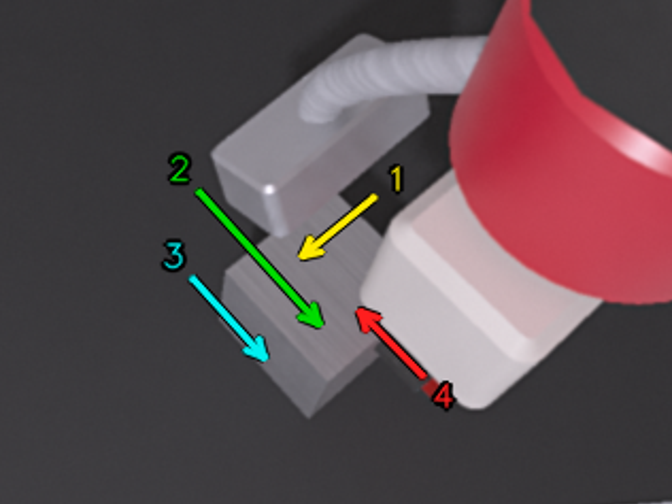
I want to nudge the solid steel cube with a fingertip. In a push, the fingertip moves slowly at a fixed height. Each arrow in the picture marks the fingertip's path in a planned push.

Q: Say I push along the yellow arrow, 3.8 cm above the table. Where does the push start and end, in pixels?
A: From (374, 197) to (302, 256)

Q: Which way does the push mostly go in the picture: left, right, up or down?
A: left

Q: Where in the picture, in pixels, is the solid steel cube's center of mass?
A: (319, 305)

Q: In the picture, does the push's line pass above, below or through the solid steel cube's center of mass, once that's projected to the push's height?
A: Above it

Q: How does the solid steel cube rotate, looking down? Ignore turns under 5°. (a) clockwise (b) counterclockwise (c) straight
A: b
